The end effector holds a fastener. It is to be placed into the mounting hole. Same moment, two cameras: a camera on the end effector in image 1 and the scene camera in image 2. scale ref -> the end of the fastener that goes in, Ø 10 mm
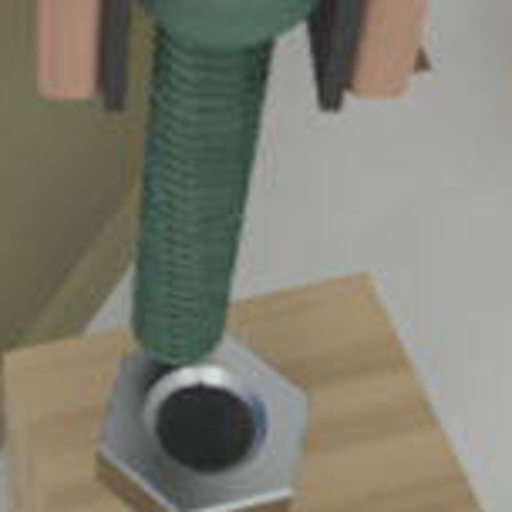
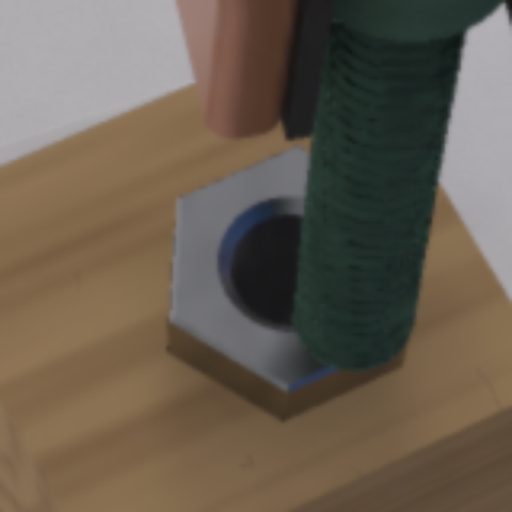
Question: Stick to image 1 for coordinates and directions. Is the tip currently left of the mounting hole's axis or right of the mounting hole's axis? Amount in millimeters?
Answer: Left, 4.0 mm

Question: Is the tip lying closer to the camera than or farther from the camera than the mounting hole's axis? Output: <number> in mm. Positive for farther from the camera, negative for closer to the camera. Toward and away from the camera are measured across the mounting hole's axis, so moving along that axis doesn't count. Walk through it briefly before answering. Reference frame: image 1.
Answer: Image 1: tip at (177, 324), mounting hole at (205, 419)
Image 2: tip at (352, 319), mounting hole at (293, 264)
Let g be the gap along the axis, d the offset away from image 1's camera, and s the offset to the right in image 1
s ≈ -4.0 mm
In image 1 it looks 9.0 mm out along the axis: 0.52 g + 0.86 d + 0.02 s = 9.0
In image 2 it looks -3.7 mm out along the axis: 0.44 g - 0.88 d - 0.18 s = -3.7
Solving: g = 5.0 mm, d = 7.5 mm
Answer: 7.5

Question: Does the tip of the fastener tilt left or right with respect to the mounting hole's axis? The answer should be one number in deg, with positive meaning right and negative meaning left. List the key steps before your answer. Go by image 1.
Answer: Tip at (177, 324)
30 mm back along its center line: (200, 150)
If it were straight, that would be at (197, 136)
The difference has a component of 4.8 px right
At about 11.29 px/mm, that's 4.8 / 11.29 = 0.4 mm
Its back end leans asin(0.4 / 30) = 1° that way, so its tip points left
Answer: -1

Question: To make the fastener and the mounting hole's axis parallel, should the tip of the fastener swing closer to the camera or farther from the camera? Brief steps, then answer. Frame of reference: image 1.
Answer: If it were straight, the fastener would be seen about 34° from end-on
It's seen about 31° from end-on
Its back end leans 34 - 31 = 3° closer to the camera, so its tip points farther from the camera
Answer: Closer
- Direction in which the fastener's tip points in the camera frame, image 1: [-0.01, 0.64, 0.77]
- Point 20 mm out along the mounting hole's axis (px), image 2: (310, 151)
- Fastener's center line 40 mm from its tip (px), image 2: (390, 53)
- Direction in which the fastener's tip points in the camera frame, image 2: [-0.05, 0.47, 0.88]
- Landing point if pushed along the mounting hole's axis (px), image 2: (347, 345)
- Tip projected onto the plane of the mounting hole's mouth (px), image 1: (174, 352)
